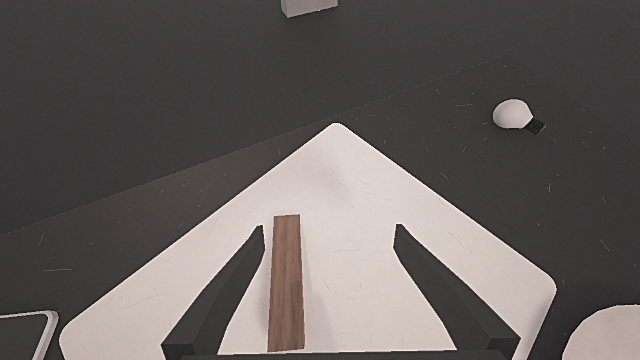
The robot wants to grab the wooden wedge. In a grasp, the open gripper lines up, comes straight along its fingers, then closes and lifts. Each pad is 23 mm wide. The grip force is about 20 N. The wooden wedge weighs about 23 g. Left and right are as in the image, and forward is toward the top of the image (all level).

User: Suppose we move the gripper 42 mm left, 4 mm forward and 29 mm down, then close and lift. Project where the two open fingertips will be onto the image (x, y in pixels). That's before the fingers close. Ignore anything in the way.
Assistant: [224, 242] and [338, 240]

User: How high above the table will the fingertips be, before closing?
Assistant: 24 mm

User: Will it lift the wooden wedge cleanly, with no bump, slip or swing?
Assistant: No

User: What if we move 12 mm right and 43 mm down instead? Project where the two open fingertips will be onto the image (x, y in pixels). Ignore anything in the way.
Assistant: [286, 250] and [394, 248]

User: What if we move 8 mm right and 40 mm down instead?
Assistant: [281, 249] and [391, 247]

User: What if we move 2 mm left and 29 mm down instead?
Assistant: [268, 246] and [382, 245]

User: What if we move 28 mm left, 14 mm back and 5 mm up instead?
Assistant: [222, 254] and [362, 253]
